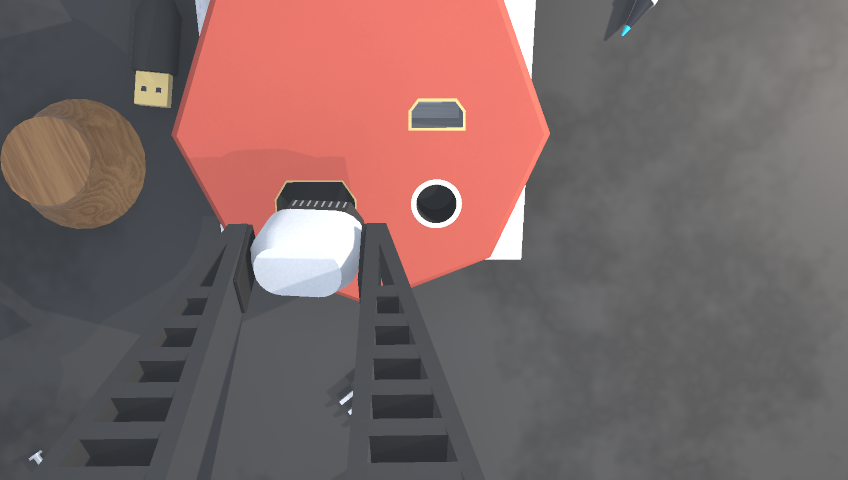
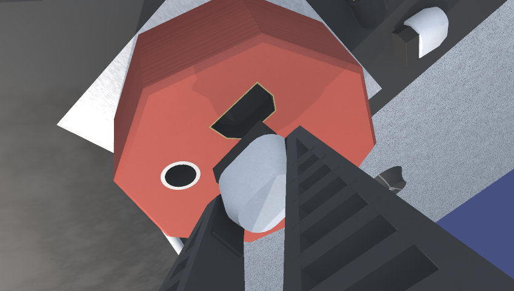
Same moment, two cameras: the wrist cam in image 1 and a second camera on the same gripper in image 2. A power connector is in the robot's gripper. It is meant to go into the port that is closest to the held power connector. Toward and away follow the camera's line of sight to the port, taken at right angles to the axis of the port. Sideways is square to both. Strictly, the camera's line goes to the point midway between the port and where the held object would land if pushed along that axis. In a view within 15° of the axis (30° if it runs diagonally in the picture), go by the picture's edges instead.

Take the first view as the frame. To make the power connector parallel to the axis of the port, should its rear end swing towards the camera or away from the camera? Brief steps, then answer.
If it were straight, the power connector would be seen about 20° from end-on
It's seen about 30° from end-on
Its rear end leans 30 - 20 = 10° away from the camera, so its leading end points towards the camera
Answer: towards

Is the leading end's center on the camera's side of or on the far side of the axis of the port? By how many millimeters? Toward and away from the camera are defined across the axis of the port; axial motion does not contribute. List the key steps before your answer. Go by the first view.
The first view: leading end at [323, 222], port at [315, 204]
The second view: leading end at [249, 154], port at [246, 115]
Let g be the gap along the axis, d the offset away from the first view's camera, and s the offset to the right in the first view
s ≈ 4.0 mm
In the first view it looks 3.7 mm out along the axis: 0.33 g + 0.94 d - 0.03 s = 3.7
In the second view it looks 12.8 mm out along the axis: 0.63 g - 0.78 d + 0.03 s = 12.8
Solving: g = 17.5 mm, d = -2.1 mm
Answer: camera's side, 2.1 mm

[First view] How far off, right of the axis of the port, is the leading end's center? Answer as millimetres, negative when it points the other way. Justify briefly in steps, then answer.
Leading end at [323, 222], port at [315, 204]
Gap along the axis ≈ 17.7 mm
Pushed straight in, it lands at [330, 203]
Its miss has a component of 13.3 px right
Scale that way ≈ 3.32 px/mm
Offset = 13.3 / 3.32 = 4.0 mm
Answer: 4.0

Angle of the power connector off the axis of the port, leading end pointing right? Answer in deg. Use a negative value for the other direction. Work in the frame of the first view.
3

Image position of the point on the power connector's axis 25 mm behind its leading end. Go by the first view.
[299, 268]

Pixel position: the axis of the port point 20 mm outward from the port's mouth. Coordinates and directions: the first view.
[306, 226]

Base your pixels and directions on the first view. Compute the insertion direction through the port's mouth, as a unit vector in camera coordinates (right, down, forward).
[-0.02, -0.35, 0.94]

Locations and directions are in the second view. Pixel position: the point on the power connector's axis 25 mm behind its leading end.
[269, 199]

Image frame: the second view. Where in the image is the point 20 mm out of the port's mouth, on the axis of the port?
[260, 150]

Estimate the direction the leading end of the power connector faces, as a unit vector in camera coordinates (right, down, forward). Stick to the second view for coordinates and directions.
[-0.24, -0.49, 0.84]

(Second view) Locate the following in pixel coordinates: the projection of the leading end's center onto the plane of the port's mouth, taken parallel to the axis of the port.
[238, 123]

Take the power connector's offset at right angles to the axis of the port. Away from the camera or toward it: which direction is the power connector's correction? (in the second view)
Toward the camera.
